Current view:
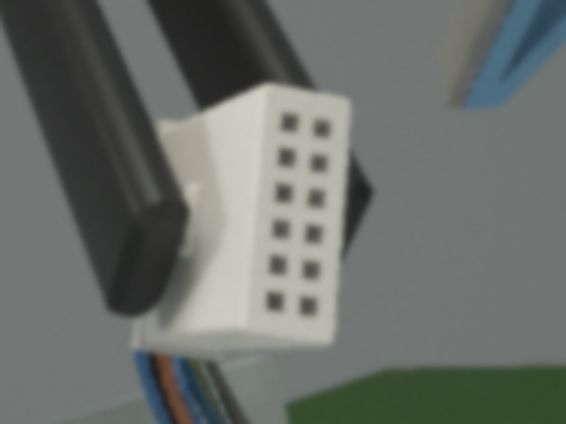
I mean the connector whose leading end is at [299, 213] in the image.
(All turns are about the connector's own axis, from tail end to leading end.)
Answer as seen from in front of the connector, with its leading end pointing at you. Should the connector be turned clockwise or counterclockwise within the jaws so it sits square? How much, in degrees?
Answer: counterclockwise, 14°

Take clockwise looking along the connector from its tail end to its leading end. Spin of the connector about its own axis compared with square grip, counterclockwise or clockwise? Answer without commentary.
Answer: counterclockwise

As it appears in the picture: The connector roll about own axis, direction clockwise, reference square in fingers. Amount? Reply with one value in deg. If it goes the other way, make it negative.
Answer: 14

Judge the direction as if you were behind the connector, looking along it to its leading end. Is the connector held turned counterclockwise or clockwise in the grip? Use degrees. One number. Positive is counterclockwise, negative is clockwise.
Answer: 14
